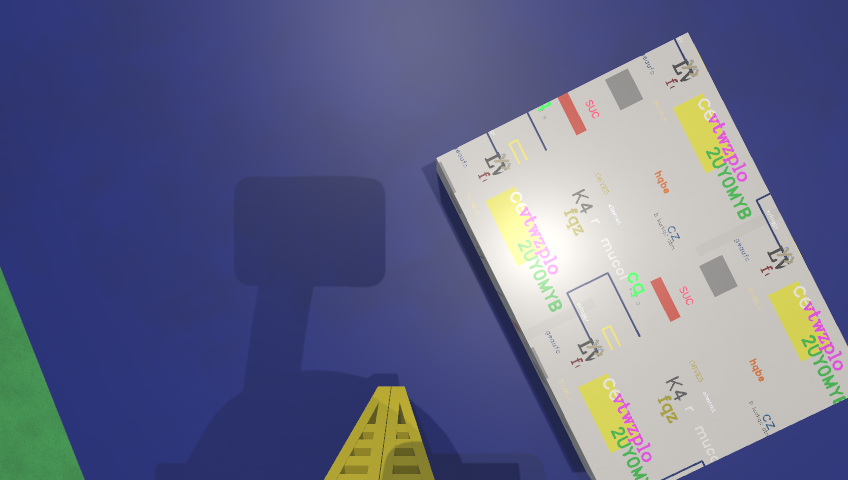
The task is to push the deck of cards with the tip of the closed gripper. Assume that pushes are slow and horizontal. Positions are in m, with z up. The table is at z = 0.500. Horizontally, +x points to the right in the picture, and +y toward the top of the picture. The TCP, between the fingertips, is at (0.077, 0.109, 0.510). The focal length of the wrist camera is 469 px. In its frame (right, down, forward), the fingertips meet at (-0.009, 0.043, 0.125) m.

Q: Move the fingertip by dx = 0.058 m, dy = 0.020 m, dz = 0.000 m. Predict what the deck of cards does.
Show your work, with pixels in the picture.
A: The push goes from (392, 399) to (610, 326).
In the picture, it goes mostly right.
The center of mass is at (633, 269).
The push's line passes below the center of mass.
Pushing right, below the center of mass, turns it counterclockwise.
Answer: It slides, and turns counterclockwise by about 15° (seen from above).
